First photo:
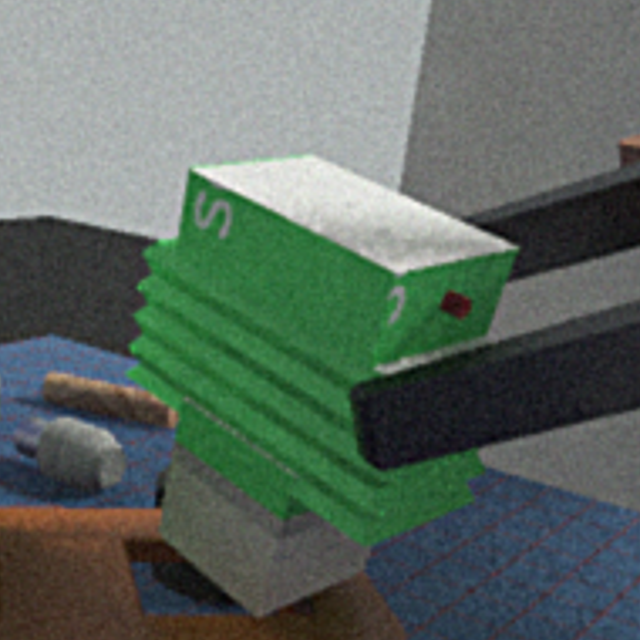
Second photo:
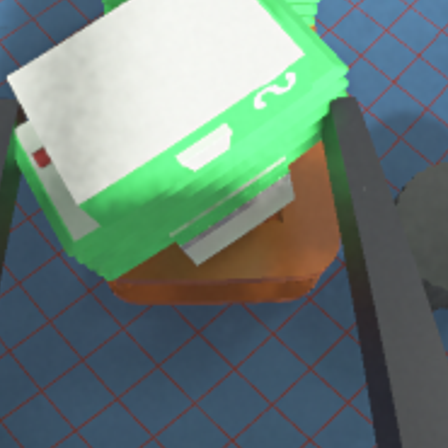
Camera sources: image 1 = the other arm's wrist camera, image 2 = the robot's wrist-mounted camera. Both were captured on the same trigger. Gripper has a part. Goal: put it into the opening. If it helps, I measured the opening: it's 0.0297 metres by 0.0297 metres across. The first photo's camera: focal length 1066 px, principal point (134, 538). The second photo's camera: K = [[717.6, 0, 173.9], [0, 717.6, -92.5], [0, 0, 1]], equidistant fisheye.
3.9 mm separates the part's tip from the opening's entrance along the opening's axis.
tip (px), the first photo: (259, 555)
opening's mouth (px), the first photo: (214, 573)
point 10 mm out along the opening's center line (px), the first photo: (220, 523)
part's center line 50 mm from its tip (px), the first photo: (325, 297)
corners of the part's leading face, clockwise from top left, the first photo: (162, 537), (262, 502), (357, 573), (256, 617)
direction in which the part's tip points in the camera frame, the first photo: [-0.13, 0.80, 0.58]
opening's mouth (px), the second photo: (215, 166)
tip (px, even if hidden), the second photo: (215, 190)
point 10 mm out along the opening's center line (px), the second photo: (217, 150)
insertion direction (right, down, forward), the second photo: [0.01, 0.68, 0.73]
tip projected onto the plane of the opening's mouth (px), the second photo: (214, 195)
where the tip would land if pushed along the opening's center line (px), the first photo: (257, 574)
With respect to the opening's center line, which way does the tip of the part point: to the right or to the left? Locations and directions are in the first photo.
left
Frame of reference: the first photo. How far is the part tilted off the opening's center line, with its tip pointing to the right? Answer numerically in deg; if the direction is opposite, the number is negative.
-5
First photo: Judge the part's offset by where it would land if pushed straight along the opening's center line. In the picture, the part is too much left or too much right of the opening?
Too much right
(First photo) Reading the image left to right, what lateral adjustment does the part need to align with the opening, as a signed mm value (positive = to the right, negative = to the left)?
-7.7 mm
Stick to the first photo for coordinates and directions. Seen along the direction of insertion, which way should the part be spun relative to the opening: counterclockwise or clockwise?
It should be spun clockwise.
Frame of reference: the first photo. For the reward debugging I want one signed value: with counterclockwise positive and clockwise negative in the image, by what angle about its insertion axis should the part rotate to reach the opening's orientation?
-32°
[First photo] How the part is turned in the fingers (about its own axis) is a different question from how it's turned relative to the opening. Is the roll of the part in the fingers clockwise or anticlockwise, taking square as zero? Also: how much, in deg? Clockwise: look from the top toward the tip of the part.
anticlockwise, 32°
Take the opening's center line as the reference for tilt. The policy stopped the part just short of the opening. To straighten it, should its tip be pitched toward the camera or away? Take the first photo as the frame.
Its tip should be pitched toward the camera.
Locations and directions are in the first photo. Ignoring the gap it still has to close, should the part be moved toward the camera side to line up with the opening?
Yes
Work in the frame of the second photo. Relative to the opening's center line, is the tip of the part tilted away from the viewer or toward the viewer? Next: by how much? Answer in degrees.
away, 4°
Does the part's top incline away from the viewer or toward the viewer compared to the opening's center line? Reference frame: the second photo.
toward
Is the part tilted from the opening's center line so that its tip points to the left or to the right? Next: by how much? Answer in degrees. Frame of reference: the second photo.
right, 11°
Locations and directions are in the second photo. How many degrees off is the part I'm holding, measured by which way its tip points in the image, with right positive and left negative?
11°
